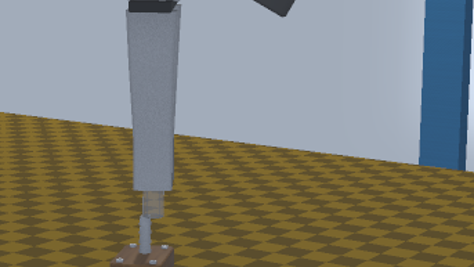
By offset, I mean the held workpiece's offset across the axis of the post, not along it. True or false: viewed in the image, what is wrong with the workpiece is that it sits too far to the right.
True
